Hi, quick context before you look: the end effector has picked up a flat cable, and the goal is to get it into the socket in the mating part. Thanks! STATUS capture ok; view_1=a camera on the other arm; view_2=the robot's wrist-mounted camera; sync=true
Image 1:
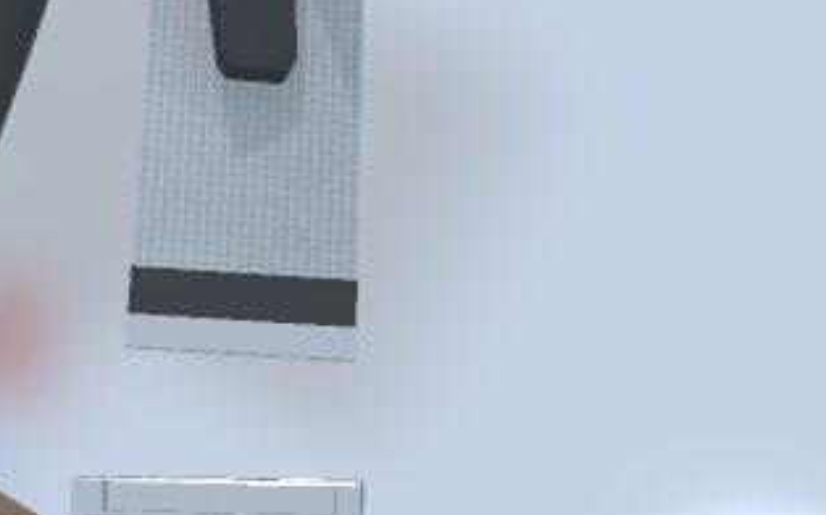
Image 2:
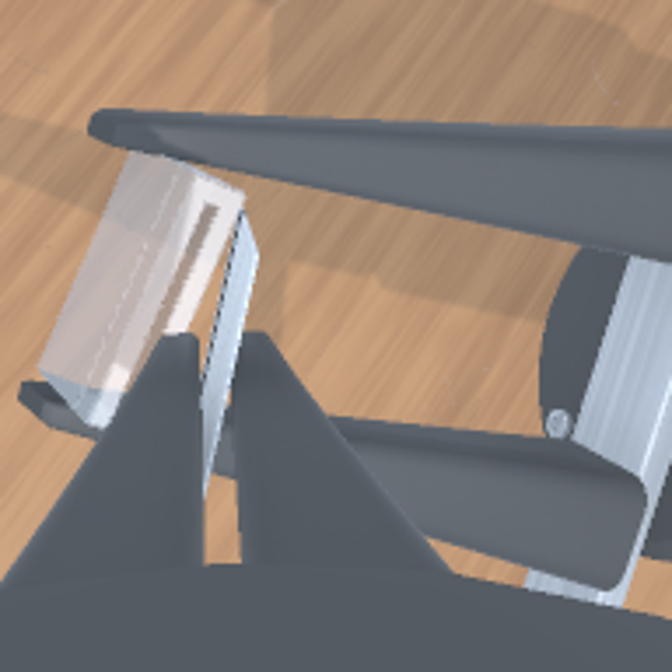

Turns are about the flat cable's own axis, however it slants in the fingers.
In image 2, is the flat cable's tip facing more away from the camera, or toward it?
Away

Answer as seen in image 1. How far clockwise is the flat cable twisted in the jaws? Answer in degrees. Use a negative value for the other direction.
-15

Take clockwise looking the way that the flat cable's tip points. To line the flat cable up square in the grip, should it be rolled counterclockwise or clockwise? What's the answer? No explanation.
Counterclockwise
